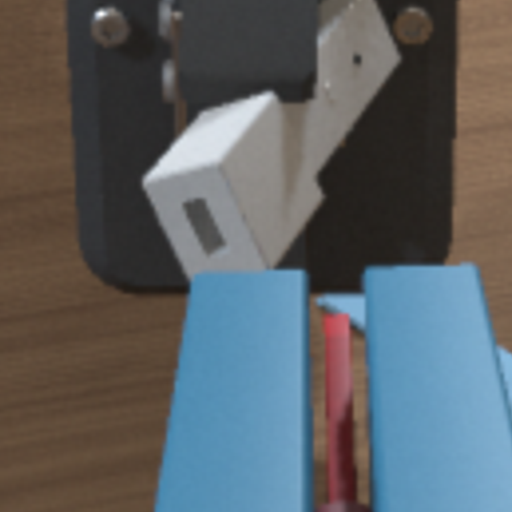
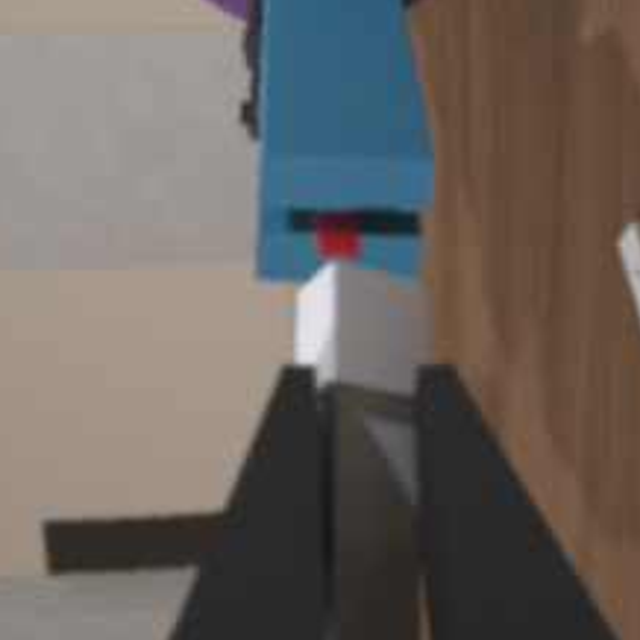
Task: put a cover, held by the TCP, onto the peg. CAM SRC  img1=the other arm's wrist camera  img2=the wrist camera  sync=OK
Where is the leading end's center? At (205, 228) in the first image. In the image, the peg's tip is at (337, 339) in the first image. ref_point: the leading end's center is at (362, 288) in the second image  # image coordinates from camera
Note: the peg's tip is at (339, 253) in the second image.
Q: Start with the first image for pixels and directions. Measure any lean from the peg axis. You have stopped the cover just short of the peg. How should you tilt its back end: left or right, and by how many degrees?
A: Left, 20°
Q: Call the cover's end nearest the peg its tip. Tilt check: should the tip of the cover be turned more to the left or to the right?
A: right
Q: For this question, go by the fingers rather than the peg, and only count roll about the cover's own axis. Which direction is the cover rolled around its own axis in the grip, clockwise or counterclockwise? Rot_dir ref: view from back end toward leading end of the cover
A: Clockwise
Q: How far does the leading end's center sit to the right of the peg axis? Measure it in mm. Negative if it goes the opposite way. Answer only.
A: -10.9
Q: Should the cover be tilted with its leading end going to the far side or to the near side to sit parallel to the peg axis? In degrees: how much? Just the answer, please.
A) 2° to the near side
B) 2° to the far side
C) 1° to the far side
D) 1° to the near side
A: A
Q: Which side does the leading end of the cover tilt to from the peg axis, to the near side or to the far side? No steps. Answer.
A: Far side
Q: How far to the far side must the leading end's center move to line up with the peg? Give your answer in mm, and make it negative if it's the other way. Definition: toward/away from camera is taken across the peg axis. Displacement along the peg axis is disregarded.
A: -1.4
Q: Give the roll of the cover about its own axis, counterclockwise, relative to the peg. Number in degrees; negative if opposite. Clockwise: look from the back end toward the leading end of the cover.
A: -23
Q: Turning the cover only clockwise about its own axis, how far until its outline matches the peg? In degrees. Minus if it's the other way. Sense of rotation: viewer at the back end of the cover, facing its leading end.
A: -23
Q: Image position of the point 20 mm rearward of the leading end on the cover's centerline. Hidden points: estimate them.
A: (287, 124)
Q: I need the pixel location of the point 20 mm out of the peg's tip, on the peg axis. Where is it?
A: (333, 212)
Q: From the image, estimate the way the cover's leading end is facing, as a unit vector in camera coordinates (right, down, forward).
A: [-0.36, 0.41, -0.84]
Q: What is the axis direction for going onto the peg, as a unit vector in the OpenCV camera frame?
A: [-0.01, 0.41, -0.91]
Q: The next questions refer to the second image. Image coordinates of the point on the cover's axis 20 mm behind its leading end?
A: (364, 466)
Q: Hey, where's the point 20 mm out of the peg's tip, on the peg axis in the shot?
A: (346, 366)
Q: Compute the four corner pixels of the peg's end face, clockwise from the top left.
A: (320, 248), (358, 249), (357, 258), (319, 257)
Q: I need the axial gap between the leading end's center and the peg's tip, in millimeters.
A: 19.3 mm
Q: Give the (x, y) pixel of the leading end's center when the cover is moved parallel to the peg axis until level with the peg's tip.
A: (352, 182)
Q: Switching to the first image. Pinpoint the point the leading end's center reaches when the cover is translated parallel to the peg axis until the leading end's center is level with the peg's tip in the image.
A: (195, 352)
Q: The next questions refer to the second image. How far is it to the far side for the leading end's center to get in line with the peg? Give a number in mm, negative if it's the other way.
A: 10.8
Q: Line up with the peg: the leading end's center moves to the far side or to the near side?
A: Far side
